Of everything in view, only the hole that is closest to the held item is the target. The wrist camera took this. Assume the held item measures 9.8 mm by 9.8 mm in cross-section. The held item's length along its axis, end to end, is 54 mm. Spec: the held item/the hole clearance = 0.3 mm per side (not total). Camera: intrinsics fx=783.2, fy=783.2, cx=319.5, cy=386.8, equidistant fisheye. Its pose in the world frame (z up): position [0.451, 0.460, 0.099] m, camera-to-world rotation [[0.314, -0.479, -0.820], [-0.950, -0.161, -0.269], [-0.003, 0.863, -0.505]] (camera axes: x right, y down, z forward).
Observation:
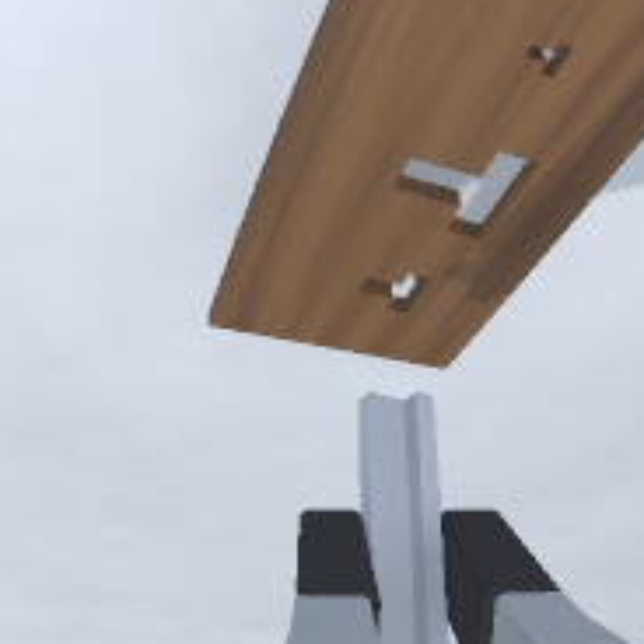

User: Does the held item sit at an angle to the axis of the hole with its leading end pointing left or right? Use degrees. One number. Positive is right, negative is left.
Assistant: 0
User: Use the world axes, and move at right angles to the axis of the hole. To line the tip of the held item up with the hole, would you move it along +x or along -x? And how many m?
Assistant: +x, 0.002 m
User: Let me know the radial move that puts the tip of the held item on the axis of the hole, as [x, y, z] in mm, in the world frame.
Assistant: [2.2, -0.1, 0.0]
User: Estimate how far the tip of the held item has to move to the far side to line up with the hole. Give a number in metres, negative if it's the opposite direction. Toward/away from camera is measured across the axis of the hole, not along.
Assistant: -0.002
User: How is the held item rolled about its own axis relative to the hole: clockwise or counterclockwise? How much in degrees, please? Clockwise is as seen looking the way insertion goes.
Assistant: Clockwise, 8°
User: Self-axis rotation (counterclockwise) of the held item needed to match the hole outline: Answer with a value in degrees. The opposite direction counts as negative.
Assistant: +8
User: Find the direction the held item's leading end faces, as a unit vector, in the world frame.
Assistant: [0.00, 0.00, -1.00]
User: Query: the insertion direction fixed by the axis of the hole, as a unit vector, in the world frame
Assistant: [0.00, 0.00, -1.00]
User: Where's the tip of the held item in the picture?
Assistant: (390, 400)
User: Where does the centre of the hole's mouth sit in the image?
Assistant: (390, 290)
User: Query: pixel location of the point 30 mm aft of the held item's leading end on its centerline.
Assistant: (397, 586)
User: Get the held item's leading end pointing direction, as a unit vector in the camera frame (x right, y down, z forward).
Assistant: [0.00, -0.86, 0.51]
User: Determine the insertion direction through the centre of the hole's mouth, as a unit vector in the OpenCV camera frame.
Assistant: [0.00, -0.86, 0.51]
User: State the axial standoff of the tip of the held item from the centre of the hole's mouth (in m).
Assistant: 0.020 m
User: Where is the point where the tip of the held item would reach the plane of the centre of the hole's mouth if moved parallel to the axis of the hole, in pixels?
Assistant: (384, 297)
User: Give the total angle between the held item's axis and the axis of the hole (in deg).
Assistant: 0°
